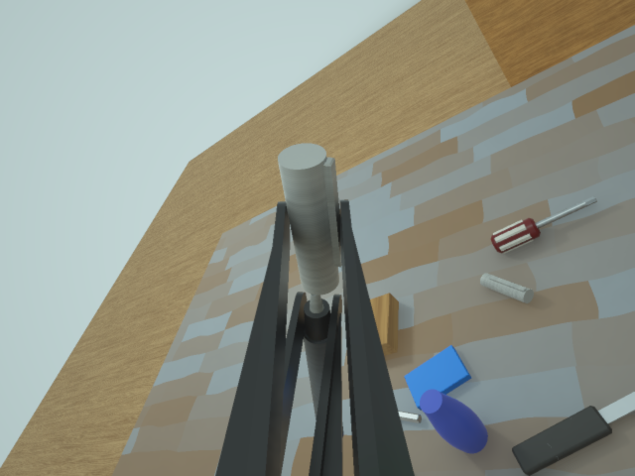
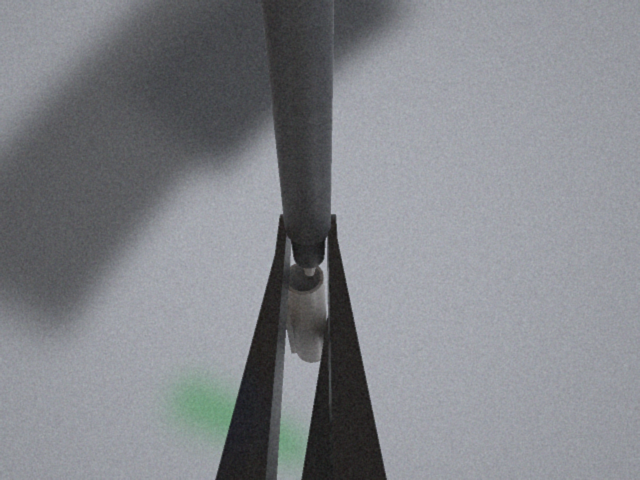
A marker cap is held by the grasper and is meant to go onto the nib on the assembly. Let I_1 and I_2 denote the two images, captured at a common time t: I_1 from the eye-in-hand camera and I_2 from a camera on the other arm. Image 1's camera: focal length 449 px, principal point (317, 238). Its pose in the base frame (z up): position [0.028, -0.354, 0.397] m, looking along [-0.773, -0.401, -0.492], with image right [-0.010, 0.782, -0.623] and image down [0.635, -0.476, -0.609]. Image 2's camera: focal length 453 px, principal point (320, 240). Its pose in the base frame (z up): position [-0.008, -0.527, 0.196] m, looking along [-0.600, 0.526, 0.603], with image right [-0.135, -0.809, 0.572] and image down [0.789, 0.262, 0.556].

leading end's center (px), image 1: (320, 280)
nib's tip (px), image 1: (314, 292)
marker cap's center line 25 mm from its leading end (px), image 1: (313, 232)
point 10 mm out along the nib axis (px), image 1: (312, 274)
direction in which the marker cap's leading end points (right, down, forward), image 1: [0.10, 0.74, 0.66]
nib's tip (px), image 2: (309, 272)
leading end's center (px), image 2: (303, 277)
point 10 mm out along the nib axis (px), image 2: (310, 287)
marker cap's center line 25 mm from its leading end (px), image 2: (308, 312)
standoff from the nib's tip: 5.3 mm
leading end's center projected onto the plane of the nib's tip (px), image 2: (303, 268)
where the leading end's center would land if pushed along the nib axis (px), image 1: (321, 290)
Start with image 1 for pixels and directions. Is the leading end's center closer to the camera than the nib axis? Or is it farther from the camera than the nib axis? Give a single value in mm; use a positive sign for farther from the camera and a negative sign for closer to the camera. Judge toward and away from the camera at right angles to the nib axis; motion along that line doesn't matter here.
0.9
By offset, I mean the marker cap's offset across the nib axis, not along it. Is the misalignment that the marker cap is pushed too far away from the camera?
Yes
